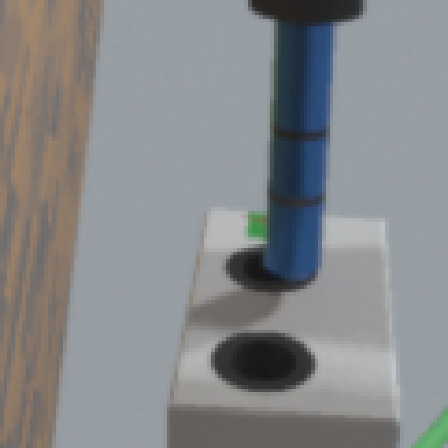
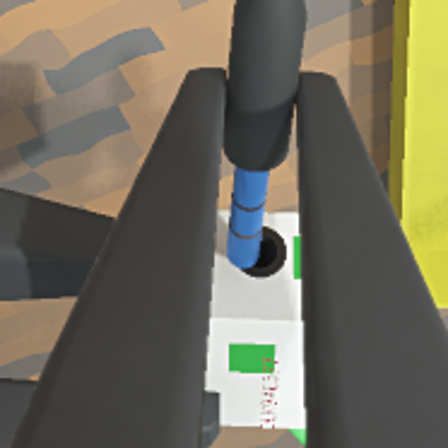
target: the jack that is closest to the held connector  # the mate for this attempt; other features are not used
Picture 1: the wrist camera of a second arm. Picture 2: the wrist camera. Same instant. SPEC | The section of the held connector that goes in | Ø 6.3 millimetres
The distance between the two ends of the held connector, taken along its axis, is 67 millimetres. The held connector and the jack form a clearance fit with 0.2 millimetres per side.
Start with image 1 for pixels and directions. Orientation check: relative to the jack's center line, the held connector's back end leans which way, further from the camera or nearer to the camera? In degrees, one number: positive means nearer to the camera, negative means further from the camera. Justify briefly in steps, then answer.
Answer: If it were straight, the held connector would be seen about 60° from end-on
It's seen about 62° from end-on
Its back end leans 62 - 60 = 2° further from the camera, so its tip points nearer to the camera
Answer: -2
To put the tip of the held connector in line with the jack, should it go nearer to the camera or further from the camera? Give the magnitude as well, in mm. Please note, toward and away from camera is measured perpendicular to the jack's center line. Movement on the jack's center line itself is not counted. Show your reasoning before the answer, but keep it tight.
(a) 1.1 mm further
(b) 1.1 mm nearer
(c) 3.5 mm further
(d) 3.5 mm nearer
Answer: Image 1: tip at (292, 270), jack at (271, 268)
Image 2: tip at (242, 255), jack at (260, 251)
Let g be the gap along the axis, d the offset away from image 1's camera, and s the offset to the right in image 1
s ≈ 2.3 mm
In image 1 it looks -0.1 mm out along the axis: 0.86 g + 0.51 d = -0.1
In image 2 it looks -3.4 mm across the axis (right is positive): 1.0 d + 0.04 s = -3.4
Solving: g = 2.0 mm, d = -3.5 mm
Answer: c
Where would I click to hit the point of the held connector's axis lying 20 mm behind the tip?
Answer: (301, 98)
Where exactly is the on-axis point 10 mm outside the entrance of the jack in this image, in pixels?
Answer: (275, 188)
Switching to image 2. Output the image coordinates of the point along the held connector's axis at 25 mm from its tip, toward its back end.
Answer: (252, 162)
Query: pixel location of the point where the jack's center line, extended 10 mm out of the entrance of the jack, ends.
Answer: (261, 216)
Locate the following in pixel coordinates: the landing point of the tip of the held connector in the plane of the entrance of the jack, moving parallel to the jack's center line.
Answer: (241, 262)
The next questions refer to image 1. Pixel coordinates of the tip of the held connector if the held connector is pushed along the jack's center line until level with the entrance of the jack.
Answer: (291, 286)
